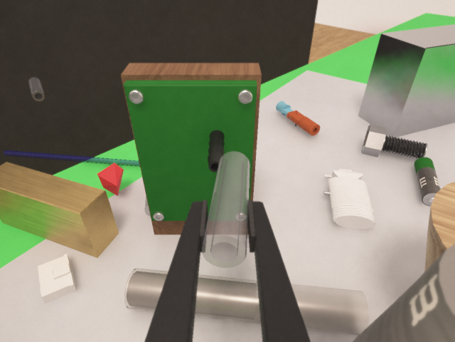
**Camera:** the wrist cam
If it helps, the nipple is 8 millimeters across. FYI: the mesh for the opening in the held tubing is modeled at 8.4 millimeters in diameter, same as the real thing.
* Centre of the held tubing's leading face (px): [234, 164]
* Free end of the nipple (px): [215, 166]
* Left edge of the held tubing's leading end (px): [219, 163]
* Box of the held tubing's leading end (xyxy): [219, 151, 249, 177]
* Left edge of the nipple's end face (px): [208, 166]
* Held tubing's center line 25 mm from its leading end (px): [230, 197]
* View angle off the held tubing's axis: 30°
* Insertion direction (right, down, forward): [0.00, -0.61, 0.79]
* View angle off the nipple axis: 37°
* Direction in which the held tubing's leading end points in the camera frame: [0.08, -0.52, 0.85]
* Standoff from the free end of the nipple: 0.26 cm
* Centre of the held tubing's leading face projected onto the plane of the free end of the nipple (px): [234, 161]
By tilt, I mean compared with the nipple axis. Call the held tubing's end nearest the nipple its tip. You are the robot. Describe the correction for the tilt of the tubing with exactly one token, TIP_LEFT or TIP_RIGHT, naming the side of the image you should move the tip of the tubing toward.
TIP_LEFT
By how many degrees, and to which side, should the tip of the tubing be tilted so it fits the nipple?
5° to the left
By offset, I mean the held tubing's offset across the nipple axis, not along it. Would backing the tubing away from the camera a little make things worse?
No
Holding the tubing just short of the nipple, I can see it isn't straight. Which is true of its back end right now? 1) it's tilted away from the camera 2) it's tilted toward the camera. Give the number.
2
